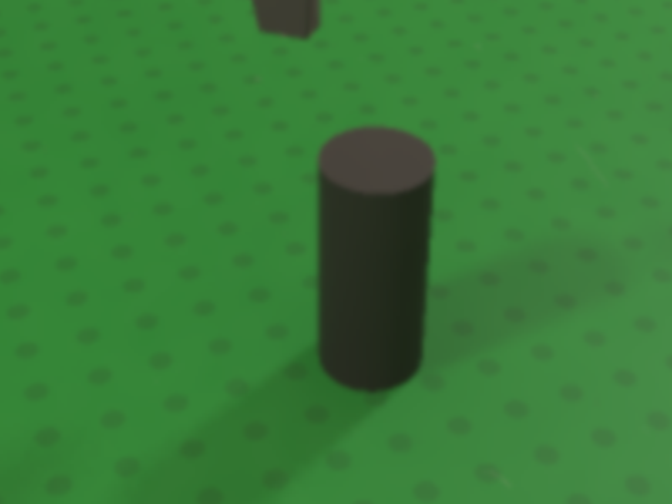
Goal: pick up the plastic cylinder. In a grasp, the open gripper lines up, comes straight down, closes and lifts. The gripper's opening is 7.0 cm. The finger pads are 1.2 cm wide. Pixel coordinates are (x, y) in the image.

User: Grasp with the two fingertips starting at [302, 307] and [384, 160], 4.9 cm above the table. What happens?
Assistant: It's held firmly, and lifts cleanly.
